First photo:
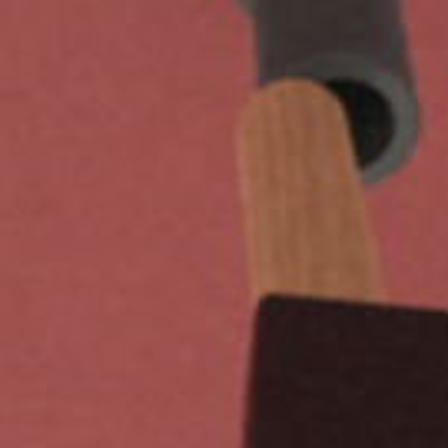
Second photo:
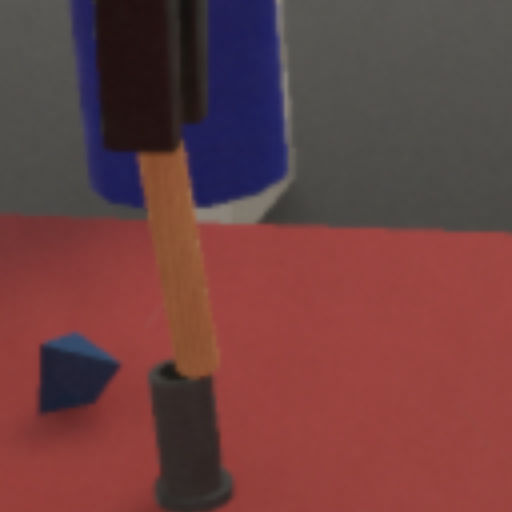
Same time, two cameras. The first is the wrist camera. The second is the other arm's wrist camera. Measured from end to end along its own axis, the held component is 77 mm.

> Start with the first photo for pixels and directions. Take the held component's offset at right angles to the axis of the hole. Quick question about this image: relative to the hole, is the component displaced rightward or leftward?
It's displaced leftward.
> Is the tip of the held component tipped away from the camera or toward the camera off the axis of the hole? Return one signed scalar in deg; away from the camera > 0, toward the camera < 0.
10
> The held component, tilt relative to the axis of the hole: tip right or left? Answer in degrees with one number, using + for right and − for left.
-2
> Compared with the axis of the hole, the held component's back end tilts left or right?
right
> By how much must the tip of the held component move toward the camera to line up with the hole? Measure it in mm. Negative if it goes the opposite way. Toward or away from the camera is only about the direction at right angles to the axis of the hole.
-1
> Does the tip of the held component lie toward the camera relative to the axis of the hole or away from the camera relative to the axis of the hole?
toward
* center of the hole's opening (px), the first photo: x=340, y=126
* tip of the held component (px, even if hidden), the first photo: x=291, y=127
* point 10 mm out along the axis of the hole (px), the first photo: x=348, y=192
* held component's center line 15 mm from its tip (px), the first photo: x=303, y=200
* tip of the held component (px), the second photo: x=198, y=367
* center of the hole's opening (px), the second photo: x=179, y=370
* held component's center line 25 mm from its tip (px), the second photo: x=181, y=272
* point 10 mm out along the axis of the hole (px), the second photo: x=175, y=329
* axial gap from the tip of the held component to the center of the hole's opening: 1 mm
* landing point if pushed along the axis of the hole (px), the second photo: x=198, y=371
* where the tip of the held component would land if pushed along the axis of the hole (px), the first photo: x=290, y=122
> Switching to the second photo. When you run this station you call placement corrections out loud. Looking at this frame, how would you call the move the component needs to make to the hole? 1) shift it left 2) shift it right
1
